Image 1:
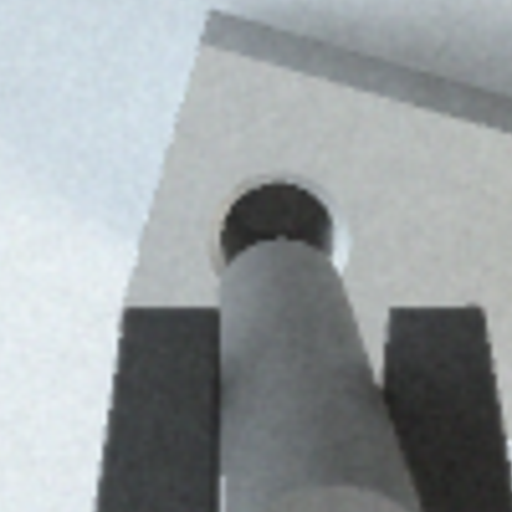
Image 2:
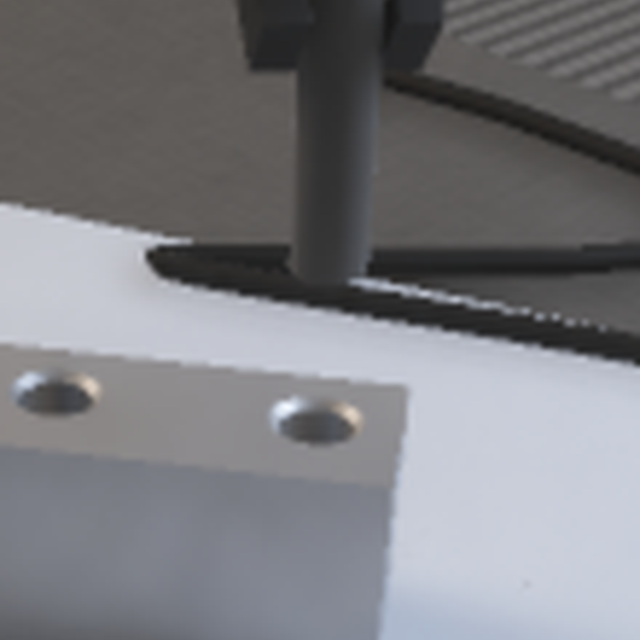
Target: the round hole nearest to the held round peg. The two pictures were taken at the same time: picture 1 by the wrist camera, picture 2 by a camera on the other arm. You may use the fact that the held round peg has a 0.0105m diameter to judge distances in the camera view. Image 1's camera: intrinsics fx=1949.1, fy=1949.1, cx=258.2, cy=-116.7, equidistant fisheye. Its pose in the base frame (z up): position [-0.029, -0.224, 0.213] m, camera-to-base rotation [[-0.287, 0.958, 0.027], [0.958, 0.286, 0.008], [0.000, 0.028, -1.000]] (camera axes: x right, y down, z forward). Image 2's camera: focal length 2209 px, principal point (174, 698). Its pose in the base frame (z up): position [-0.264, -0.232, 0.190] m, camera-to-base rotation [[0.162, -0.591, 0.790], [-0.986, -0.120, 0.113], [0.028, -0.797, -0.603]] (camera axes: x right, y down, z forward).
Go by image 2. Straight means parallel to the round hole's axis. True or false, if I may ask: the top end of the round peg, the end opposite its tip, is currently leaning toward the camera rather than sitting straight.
True
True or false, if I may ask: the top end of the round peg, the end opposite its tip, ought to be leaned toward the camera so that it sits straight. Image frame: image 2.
False
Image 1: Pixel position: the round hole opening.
(278, 241)
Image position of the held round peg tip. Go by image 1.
(281, 302)
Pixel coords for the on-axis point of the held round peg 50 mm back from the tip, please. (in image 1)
(315, 491)
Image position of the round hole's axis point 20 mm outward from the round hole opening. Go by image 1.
(280, 292)
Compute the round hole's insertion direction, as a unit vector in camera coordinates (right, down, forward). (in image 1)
[0.00, -0.03, 1.00]
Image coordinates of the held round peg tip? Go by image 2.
(328, 267)
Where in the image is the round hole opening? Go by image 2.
(316, 420)
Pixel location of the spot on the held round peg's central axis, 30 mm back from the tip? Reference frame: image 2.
(340, 51)
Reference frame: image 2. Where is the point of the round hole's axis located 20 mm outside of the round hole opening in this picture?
(326, 290)
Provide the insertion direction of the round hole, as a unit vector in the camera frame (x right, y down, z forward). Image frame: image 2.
[-0.03, 0.80, 0.60]
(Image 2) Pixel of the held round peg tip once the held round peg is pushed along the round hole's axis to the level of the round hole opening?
(316, 420)
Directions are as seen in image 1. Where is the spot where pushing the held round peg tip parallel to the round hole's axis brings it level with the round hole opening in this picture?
(278, 241)
